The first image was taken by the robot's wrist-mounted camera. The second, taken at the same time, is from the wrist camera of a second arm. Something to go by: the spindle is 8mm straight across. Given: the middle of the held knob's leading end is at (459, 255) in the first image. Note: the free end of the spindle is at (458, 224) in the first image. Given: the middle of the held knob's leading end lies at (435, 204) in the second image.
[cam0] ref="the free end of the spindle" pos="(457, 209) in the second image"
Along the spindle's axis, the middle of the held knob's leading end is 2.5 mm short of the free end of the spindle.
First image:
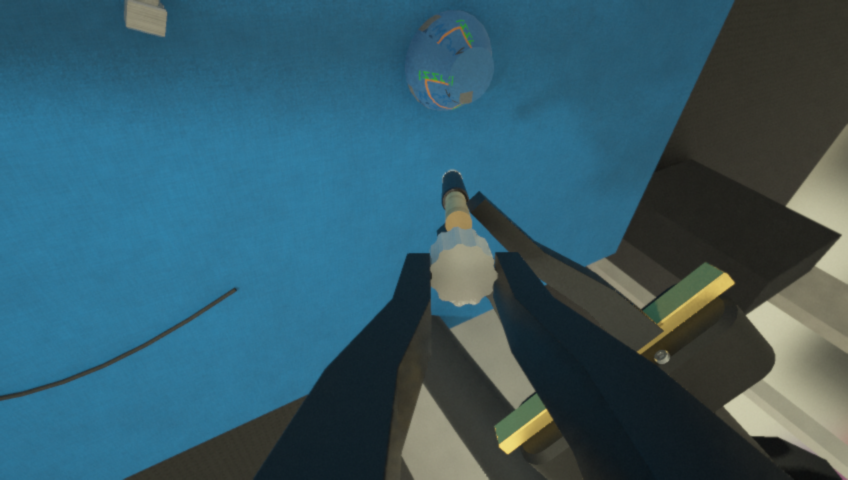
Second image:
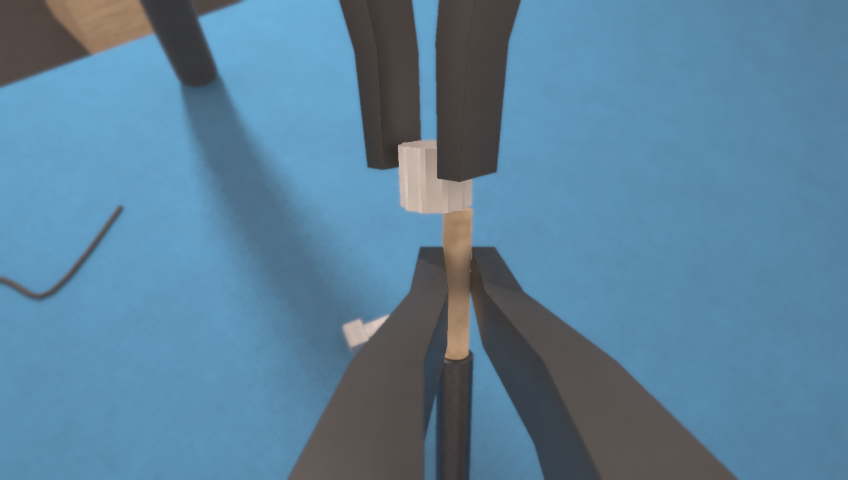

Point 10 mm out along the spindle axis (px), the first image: (459, 231)
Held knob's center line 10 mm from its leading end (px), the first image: (461, 268)
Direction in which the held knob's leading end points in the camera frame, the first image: [0.01, -0.32, 0.95]
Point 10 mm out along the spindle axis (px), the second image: (458, 172)
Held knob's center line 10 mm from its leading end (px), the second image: (435, 165)
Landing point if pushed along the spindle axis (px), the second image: (435, 213)
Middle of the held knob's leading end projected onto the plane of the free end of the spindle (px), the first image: (459, 253)

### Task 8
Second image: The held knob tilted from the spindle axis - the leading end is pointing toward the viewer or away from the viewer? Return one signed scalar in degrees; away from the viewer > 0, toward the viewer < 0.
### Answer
5

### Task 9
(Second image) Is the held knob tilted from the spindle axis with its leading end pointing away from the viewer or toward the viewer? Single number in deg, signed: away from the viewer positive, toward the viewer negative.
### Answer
5

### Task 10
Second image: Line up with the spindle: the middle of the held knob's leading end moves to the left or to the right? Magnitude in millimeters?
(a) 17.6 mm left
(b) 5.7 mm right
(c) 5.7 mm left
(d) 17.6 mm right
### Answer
b

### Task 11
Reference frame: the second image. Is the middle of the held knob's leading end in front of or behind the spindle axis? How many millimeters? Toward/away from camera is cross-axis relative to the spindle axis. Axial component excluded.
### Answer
In front, 7.0 mm

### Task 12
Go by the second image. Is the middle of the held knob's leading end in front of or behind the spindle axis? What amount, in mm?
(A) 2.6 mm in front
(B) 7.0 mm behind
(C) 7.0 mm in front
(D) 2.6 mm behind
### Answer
C

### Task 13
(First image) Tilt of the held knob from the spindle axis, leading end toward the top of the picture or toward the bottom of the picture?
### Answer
Up

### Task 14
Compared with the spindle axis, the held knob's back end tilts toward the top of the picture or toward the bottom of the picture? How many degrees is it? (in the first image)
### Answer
Down, 4°

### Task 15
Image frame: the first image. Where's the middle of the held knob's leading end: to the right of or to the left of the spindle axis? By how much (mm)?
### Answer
Right, 0.3 mm
